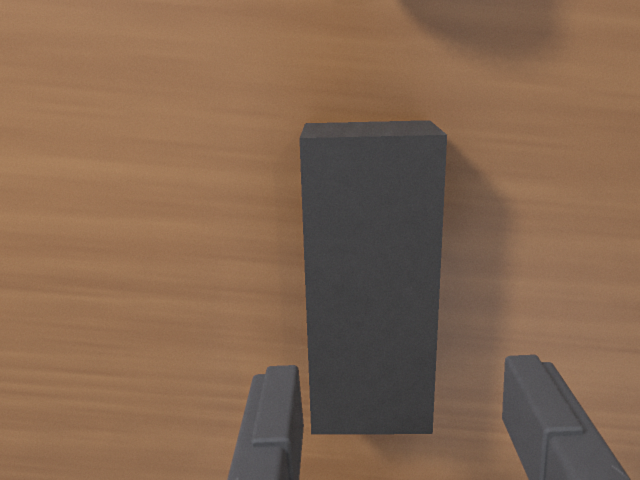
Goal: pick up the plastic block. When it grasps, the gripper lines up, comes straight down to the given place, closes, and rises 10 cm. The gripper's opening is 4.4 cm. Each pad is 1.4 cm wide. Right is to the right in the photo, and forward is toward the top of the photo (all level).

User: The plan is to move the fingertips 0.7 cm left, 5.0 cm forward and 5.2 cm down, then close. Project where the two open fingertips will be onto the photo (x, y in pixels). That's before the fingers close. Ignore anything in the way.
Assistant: (286, 133) and (445, 123)

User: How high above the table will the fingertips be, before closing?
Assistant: 1.2 cm

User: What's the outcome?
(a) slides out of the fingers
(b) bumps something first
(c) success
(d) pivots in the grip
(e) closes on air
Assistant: c

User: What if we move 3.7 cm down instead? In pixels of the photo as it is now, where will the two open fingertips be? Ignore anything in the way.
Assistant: (309, 318) and (465, 311)

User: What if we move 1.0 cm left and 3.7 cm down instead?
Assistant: (274, 317) and (430, 310)

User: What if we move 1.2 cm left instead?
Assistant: (248, 395) and (448, 387)

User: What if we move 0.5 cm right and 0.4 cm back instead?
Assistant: (323, 412) and (522, 405)
